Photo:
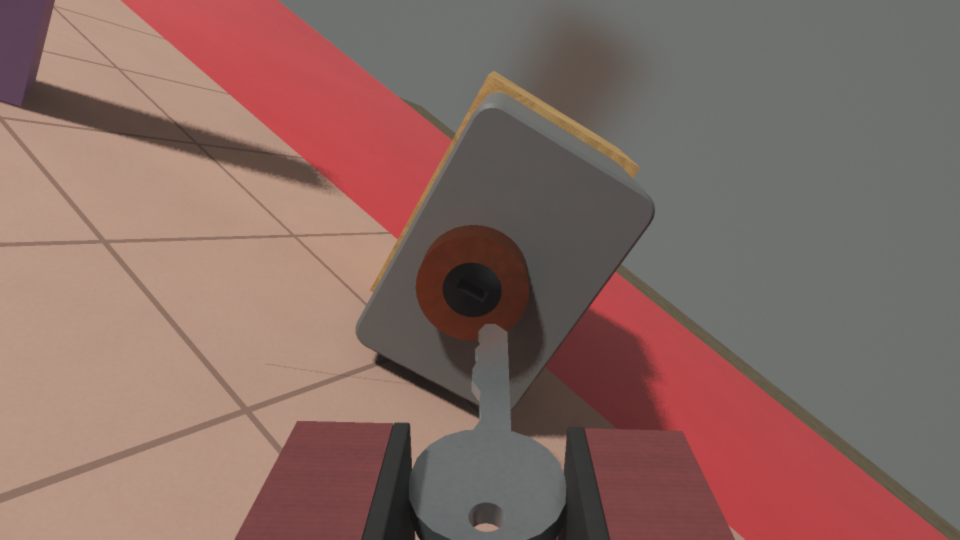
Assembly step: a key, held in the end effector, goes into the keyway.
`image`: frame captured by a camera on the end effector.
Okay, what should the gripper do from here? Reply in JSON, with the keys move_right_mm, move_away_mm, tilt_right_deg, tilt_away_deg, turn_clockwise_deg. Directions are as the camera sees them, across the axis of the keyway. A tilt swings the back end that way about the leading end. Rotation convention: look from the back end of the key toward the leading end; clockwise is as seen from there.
{"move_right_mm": -4.6, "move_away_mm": -2.6, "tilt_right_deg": -2, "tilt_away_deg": -1, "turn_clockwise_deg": 29}
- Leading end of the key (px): (490, 329)
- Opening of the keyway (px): (472, 290)
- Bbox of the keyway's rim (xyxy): [455, 278, 488, 302]
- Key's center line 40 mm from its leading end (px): (487, 489)
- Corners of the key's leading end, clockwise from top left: (485, 323), (495, 323), (495, 334), (485, 333)
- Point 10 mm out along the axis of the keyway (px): (468, 311)
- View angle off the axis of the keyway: 24°
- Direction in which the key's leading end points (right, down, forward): [0.03, -0.38, 0.93]
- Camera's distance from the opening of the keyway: 11.1 cm
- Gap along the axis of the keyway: 10.8 mm
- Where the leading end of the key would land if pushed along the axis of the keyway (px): (492, 304)
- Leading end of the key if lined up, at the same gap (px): (467, 313)
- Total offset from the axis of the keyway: 5.3 mm
